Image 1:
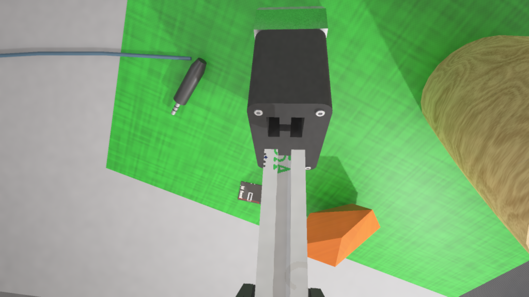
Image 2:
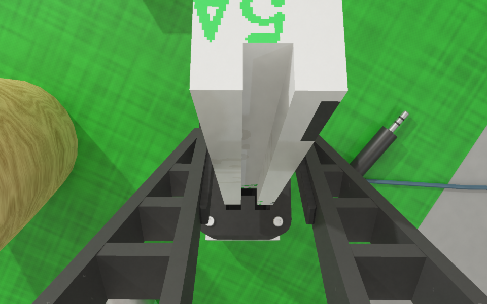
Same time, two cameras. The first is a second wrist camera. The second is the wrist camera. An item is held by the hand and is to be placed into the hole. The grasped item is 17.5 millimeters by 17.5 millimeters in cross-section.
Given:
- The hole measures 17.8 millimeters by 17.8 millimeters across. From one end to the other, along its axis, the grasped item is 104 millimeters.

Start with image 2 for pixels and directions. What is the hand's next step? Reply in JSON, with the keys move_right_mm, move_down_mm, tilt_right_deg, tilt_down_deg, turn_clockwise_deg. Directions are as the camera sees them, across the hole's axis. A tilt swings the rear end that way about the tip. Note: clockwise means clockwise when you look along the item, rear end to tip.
{"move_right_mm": 0.0, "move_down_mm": 0.0, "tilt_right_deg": 0, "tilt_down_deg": 0, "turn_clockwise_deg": 0}
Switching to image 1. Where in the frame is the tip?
[284, 158]
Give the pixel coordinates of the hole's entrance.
[285, 127]
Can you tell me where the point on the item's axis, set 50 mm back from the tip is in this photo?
[281, 279]
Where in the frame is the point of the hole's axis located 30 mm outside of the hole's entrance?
[283, 184]
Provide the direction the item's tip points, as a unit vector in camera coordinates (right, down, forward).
[0.06, -0.88, 0.47]
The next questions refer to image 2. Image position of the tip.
[248, 180]
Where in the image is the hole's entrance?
[247, 188]
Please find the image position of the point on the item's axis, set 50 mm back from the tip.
[253, 144]
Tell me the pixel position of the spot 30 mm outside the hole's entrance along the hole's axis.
[249, 173]
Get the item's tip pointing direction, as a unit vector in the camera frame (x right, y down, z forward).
[-0.01, 0.25, 0.97]
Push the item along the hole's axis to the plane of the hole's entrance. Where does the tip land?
[247, 188]
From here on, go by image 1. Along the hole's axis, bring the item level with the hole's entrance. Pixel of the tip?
[285, 127]
